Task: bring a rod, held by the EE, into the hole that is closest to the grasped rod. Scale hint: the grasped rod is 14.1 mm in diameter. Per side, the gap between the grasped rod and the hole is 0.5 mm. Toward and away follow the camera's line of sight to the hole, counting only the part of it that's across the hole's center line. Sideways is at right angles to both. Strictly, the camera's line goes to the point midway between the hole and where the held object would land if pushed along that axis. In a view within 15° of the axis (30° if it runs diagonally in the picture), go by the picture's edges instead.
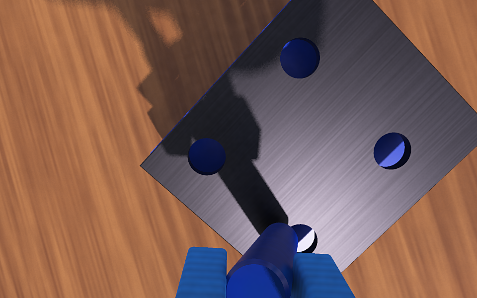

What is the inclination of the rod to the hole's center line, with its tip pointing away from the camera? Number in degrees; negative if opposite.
19
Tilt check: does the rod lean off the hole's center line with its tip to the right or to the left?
right
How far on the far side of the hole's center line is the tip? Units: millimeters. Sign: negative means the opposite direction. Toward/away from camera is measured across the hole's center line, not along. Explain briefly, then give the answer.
Tip at [279, 240], hole at [299, 241]
Gap along the axis ≈ 7.2 mm
Pushed straight in, it lands at [277, 232]
Its miss has a component of 15.3 px nearer to the camera
Scale that way ≈ 2.26 px/mm
Offset = 15.3 / 2.26 = 6.8 mm
Answer: -6.8
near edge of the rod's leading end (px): [274, 225]
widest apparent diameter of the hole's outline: 36 px
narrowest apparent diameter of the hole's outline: 34 px
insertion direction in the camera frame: [-0.02, -0.18, 0.98]
